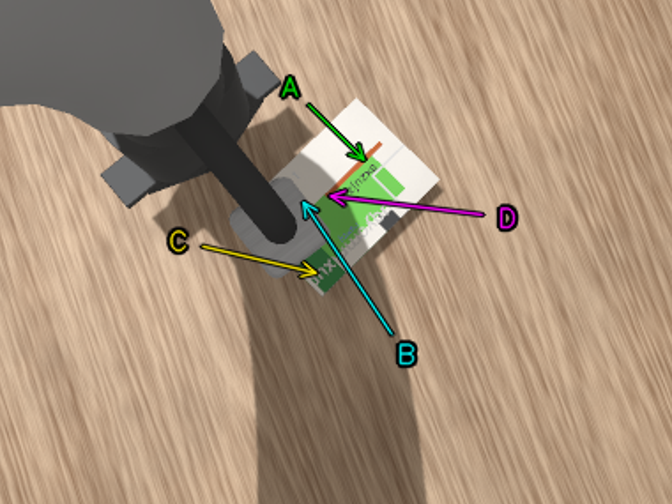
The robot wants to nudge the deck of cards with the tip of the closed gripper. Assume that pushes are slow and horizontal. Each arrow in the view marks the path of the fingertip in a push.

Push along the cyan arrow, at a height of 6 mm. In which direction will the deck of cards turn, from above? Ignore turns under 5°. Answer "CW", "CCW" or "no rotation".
CW

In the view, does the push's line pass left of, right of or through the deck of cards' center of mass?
Left of it

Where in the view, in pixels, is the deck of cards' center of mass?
(339, 198)

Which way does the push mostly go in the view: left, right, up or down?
up
